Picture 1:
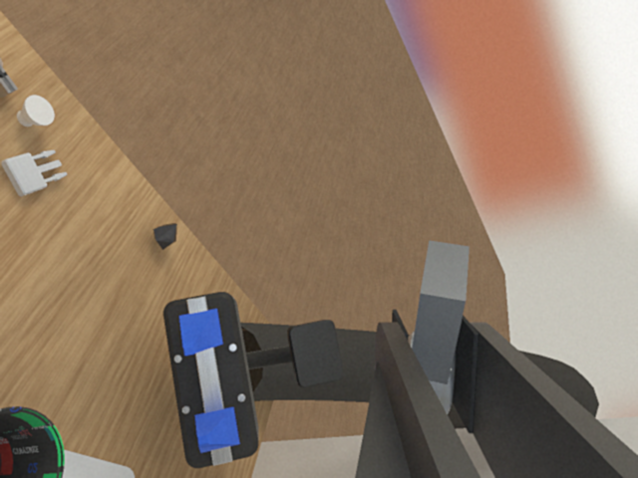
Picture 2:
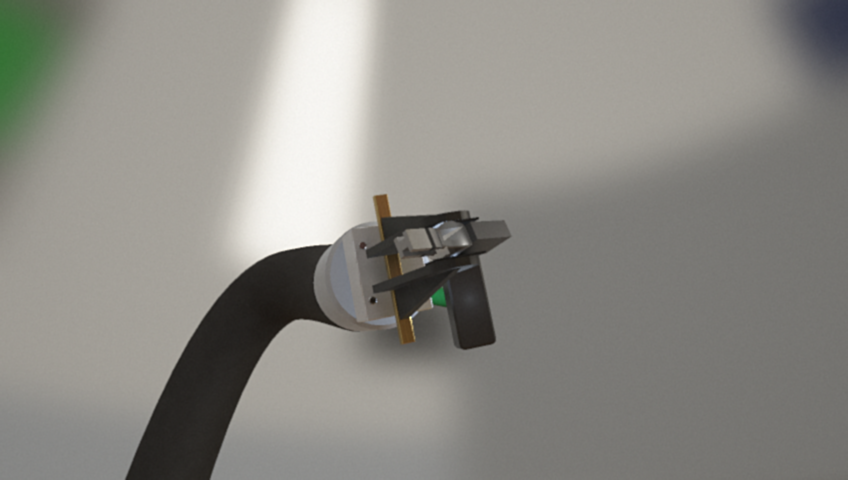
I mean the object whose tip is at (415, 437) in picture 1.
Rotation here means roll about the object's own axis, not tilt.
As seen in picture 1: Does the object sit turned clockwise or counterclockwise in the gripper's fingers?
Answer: clockwise
